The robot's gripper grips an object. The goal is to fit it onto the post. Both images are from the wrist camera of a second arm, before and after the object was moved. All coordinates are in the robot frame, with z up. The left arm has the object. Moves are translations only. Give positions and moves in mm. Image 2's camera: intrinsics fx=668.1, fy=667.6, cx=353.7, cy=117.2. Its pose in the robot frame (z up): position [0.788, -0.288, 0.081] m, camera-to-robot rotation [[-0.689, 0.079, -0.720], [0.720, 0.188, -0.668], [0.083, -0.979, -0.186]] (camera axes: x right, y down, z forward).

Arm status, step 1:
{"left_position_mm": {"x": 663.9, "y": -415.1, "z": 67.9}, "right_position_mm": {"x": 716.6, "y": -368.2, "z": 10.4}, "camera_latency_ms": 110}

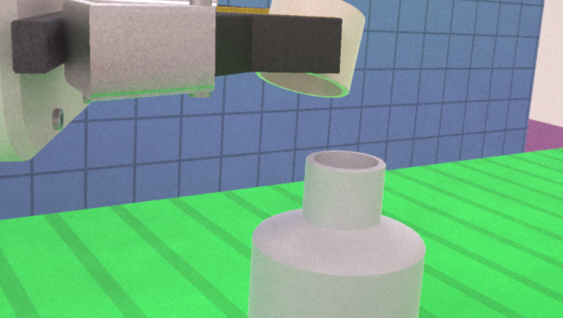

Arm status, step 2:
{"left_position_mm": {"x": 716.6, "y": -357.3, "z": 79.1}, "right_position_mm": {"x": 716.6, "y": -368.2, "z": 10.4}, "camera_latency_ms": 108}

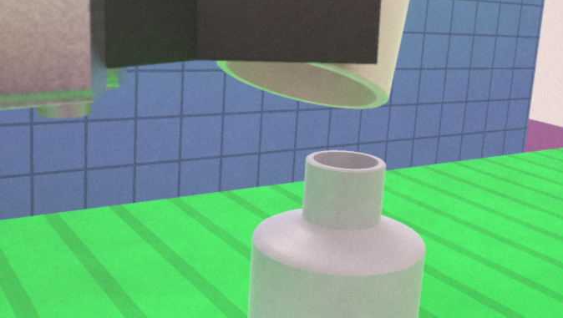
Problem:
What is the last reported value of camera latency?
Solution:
108 ms
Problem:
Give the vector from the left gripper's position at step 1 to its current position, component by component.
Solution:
{"x": 52.7, "y": 57.8, "z": 11.2}
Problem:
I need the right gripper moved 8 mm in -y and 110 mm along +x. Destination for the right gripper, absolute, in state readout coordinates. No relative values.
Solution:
{"x": 826.6, "y": -376.2, "z": 10.4}
